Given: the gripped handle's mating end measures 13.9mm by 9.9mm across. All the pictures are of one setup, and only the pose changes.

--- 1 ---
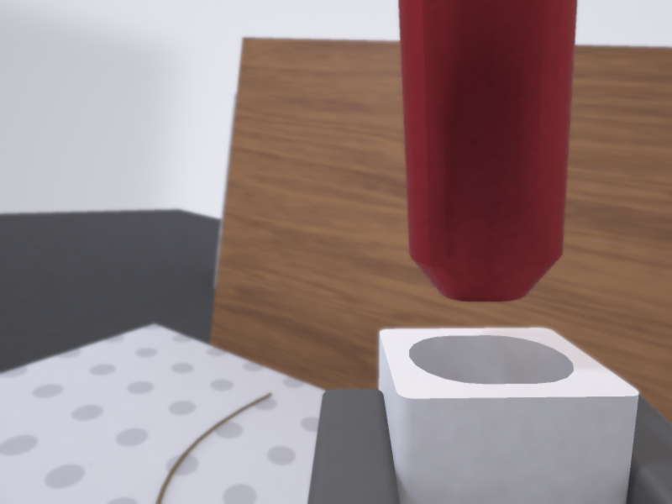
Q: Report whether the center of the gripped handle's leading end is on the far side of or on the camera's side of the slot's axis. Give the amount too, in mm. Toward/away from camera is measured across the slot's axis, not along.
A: Far side, 2 mm
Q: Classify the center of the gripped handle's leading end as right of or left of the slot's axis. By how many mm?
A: Left, 1 mm
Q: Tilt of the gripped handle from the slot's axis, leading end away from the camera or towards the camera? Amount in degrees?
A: Away, 8°
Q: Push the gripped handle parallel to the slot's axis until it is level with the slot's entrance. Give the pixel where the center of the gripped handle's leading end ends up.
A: x=479, y=348
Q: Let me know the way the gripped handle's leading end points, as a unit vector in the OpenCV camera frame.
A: [0.09, 0.96, 0.27]

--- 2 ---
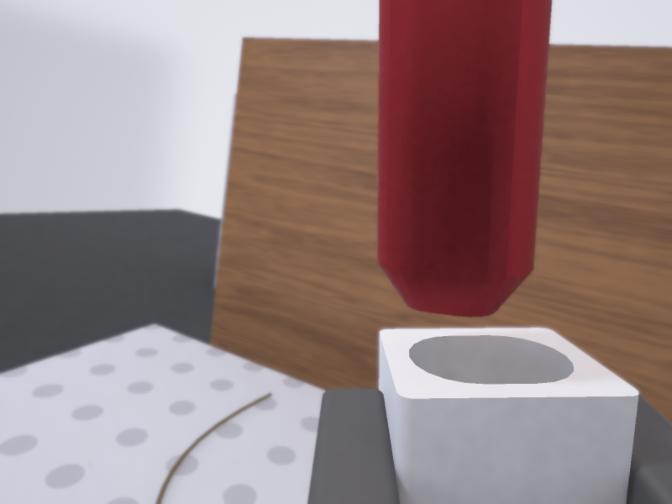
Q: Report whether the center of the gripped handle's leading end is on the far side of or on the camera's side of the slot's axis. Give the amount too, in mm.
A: Camera's side, 1 mm
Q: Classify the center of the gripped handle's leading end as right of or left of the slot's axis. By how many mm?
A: Left, 4 mm
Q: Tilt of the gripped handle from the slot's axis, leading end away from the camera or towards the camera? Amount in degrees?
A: 0°
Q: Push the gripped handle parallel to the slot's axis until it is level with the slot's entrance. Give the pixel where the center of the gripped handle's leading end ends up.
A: x=447, y=358
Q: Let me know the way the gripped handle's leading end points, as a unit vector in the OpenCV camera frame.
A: [0.01, 0.99, 0.16]
